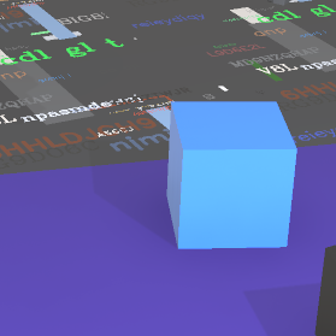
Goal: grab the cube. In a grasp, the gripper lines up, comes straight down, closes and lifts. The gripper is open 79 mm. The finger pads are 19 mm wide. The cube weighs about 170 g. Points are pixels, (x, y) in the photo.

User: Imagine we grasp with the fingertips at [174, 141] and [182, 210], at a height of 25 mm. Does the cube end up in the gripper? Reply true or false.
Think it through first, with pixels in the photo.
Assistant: Way in: clear.
The fingers overlap it by 32 mm from their tips.
Width at the pads: 56 mm
Once gripped, the pads press on it head-on.
Weight: about 170 g
Center of mass: [228, 173], 26 mm horizontally from the middle of where it's gripped
The pads can hold that.
Answer: true
